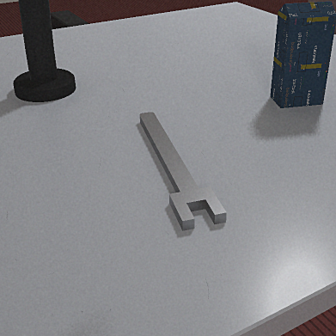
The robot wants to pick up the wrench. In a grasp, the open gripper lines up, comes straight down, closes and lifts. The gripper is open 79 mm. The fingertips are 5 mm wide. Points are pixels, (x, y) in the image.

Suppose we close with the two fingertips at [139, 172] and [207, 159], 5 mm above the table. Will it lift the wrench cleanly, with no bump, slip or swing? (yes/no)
yes
